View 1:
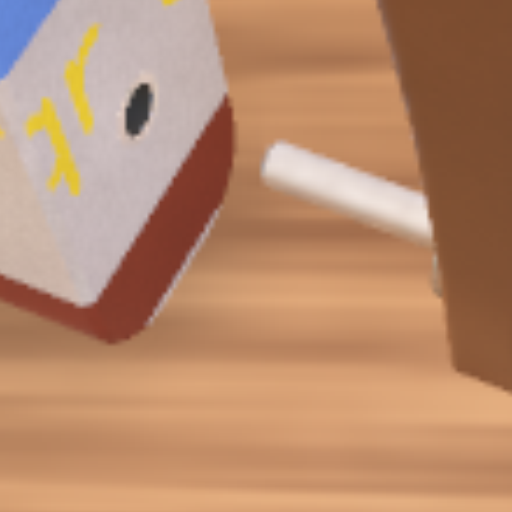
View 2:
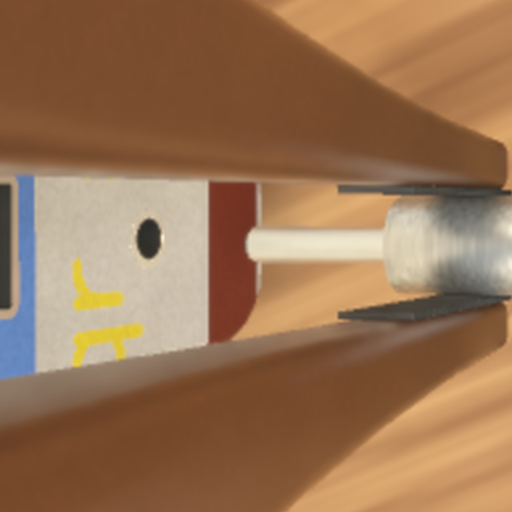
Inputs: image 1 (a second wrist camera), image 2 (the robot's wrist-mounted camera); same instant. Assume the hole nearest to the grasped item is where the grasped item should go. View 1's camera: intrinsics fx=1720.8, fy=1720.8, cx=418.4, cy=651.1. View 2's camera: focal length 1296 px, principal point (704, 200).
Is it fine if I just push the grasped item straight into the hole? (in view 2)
Yes. It's lined up and straight, so guide it straight in.

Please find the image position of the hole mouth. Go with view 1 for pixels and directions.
(138, 110)

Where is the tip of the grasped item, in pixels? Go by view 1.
(268, 161)

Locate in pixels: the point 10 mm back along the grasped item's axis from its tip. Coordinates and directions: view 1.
(372, 201)

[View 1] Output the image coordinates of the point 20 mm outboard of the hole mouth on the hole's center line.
(342, 185)

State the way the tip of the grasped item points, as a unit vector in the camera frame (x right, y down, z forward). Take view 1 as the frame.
[-0.90, -0.39, 0.18]

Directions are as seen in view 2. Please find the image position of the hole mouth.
(148, 238)

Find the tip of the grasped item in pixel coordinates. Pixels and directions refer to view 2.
(252, 244)

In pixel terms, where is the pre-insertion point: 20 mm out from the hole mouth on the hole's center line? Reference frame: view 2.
(309, 240)

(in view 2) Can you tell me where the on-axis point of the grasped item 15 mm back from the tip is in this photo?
(378, 244)

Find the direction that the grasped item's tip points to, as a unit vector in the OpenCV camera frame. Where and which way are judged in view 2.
[-0.98, 0.00, 0.18]

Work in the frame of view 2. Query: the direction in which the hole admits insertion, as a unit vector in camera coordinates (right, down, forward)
[-0.98, 0.00, 0.20]

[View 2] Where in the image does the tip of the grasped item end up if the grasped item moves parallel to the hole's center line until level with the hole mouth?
(147, 243)

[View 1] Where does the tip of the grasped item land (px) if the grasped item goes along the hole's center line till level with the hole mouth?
(135, 112)

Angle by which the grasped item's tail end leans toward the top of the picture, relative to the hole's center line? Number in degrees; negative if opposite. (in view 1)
-1
